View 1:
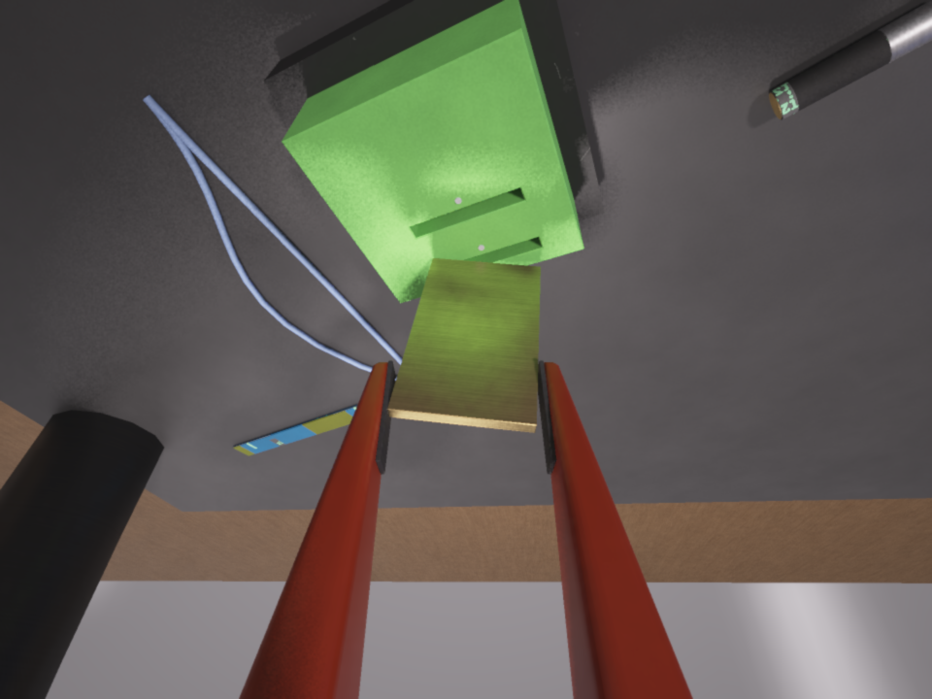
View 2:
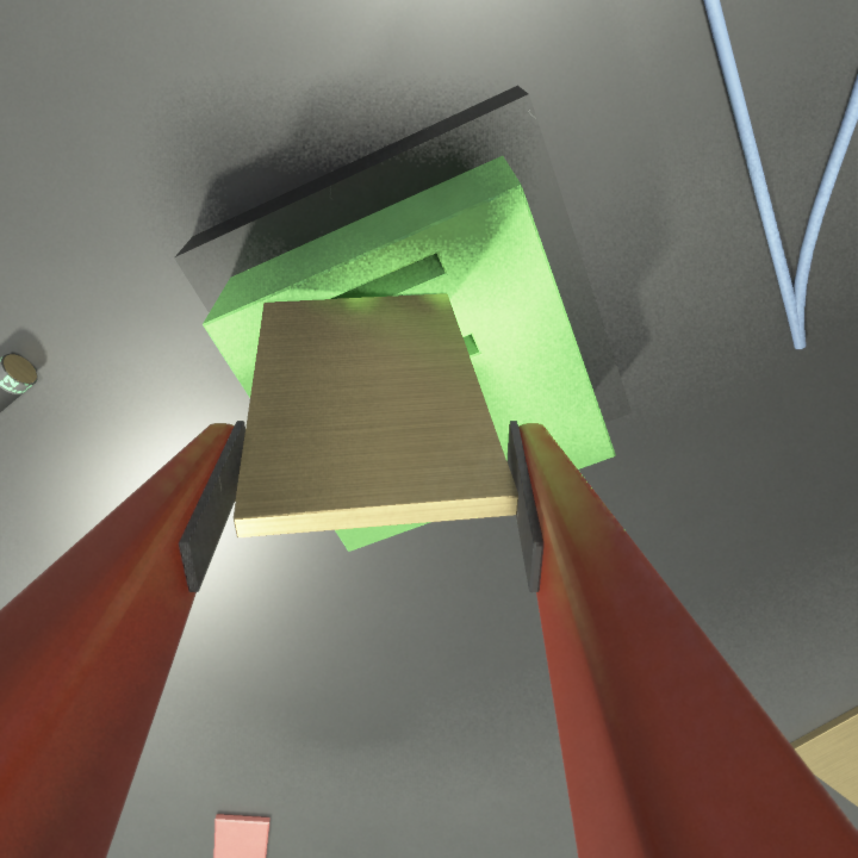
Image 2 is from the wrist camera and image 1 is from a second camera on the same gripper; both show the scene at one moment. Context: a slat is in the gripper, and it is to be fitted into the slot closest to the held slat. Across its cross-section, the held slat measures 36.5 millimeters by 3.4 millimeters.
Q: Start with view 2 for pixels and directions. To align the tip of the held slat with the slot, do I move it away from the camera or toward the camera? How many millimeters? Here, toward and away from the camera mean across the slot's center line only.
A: Away, 0.2 mm
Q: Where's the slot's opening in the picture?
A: (356, 300)
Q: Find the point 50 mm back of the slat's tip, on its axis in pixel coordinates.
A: (372, 453)
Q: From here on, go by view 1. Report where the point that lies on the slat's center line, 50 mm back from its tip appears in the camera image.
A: (467, 378)
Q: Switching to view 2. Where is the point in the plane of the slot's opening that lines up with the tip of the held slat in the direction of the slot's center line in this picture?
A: (358, 299)
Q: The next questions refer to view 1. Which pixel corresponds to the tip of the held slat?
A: (486, 266)
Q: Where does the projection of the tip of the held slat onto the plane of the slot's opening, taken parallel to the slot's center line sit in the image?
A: (486, 259)
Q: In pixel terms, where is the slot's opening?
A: (487, 259)
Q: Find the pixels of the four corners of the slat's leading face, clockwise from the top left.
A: (432, 257), (540, 266), (539, 274), (433, 265)
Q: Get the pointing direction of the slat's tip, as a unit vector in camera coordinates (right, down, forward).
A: [0.13, -0.72, 0.68]
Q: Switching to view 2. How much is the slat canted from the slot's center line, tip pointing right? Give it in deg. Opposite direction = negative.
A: -6
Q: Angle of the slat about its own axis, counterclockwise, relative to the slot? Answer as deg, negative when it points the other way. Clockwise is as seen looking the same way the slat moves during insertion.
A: -23
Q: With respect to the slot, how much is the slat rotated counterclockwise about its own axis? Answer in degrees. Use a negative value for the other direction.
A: -23
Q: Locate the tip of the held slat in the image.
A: (357, 305)
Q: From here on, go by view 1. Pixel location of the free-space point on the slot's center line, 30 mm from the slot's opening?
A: (486, 323)
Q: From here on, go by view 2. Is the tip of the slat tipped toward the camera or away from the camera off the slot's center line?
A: Toward
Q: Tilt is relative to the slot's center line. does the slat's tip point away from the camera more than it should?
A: no
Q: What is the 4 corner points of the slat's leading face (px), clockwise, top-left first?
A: (263, 301), (447, 293), (447, 308), (266, 317)
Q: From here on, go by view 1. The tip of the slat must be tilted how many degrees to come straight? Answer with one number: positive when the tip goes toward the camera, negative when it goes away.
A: +4°
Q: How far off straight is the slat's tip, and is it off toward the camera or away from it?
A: 4°, away from the camera
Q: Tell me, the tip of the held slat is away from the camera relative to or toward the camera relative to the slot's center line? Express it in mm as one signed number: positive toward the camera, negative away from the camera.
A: -0.2
